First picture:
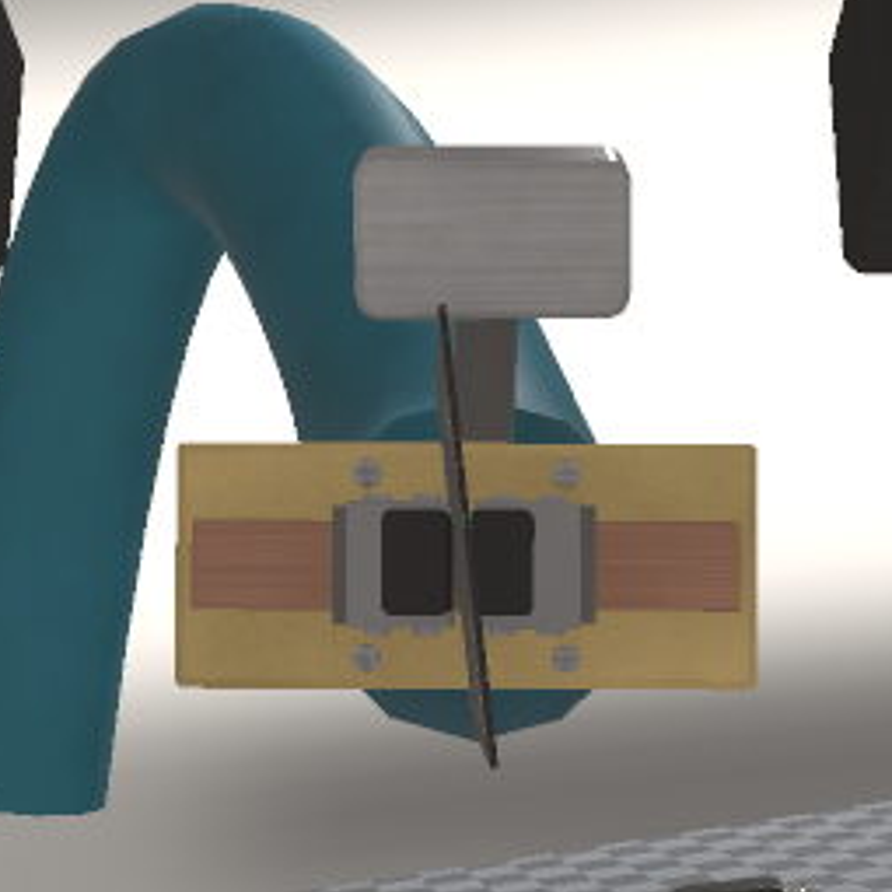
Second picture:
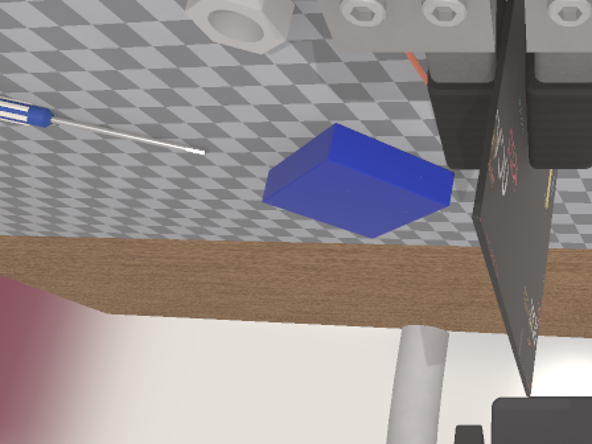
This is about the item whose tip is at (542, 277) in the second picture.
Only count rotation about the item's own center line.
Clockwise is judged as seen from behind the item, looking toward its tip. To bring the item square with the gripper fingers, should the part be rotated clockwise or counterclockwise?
Counterclockwise
